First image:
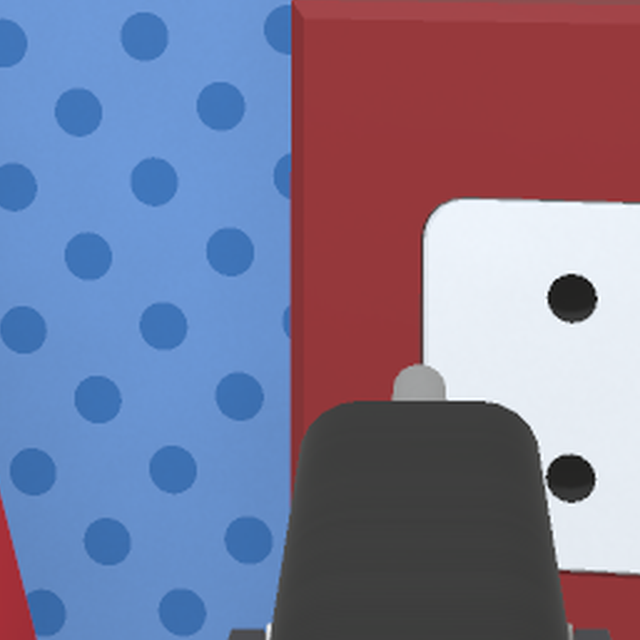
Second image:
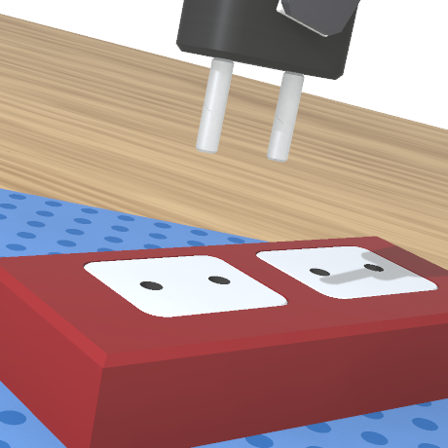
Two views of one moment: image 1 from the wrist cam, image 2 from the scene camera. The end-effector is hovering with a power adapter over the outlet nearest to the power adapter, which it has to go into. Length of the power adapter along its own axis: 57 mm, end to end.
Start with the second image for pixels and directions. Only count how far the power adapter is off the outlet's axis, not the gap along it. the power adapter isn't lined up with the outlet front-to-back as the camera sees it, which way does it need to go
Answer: back, away from the camera
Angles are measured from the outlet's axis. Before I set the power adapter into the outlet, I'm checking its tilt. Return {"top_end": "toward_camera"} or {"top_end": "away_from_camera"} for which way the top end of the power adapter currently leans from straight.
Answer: {"top_end": "away_from_camera"}
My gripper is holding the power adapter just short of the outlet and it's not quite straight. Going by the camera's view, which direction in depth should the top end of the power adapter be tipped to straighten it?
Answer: Toward the camera
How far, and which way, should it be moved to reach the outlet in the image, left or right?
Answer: 6.5 mm left
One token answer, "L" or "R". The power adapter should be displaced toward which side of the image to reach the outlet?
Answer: L
